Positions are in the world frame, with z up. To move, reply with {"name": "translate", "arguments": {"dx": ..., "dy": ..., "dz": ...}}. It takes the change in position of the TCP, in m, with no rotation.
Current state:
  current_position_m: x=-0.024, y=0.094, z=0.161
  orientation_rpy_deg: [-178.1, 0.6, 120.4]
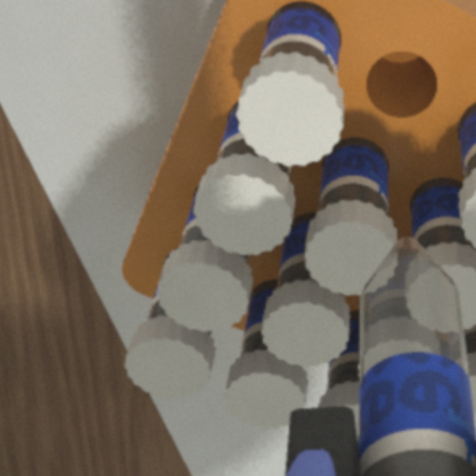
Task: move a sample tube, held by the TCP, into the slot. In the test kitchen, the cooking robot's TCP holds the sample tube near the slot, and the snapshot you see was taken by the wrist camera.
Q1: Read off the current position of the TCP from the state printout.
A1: x=-0.024, y=0.094, z=0.161

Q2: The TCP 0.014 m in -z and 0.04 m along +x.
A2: {"name": "translate", "arguments": {"dx": 0.040, "dy": 0.000, "dz": -0.014}}

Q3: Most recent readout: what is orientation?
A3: [-178.1, 0.6, 120.4]
